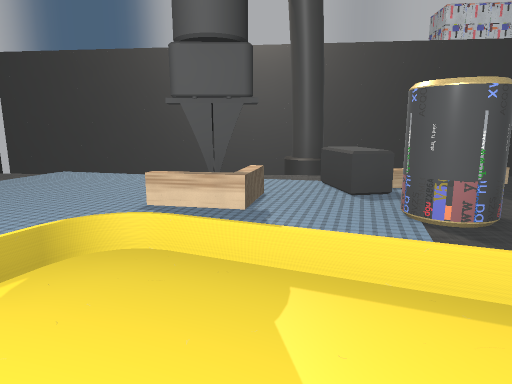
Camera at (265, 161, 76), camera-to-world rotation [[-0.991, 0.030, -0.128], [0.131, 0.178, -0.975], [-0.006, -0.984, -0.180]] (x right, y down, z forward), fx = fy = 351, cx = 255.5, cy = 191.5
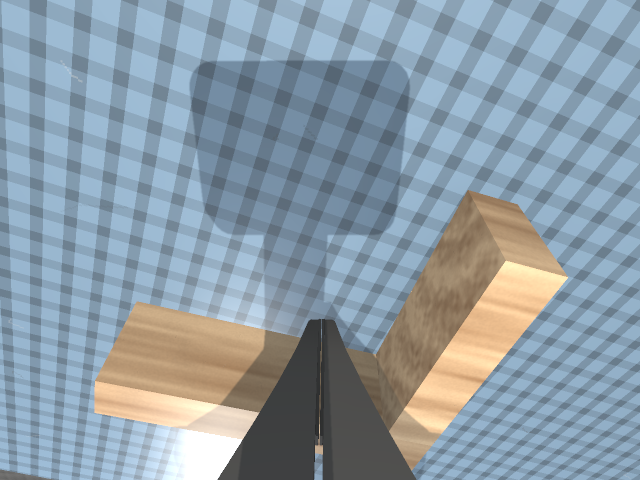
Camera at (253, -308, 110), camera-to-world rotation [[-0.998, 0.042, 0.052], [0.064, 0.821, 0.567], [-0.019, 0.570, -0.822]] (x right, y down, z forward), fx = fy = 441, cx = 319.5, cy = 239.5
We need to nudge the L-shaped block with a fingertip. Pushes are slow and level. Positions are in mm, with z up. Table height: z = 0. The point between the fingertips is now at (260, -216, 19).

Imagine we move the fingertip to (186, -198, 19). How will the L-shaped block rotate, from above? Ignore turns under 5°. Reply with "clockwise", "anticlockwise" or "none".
clockwise

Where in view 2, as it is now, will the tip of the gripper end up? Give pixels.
(571, 359)

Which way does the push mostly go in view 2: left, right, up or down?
right

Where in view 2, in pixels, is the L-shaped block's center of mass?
(340, 362)

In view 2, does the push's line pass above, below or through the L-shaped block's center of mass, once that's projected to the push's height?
Above it

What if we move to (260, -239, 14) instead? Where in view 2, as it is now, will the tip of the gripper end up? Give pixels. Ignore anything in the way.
(316, 247)

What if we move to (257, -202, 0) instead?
(333, 312)

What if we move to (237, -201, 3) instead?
(395, 319)
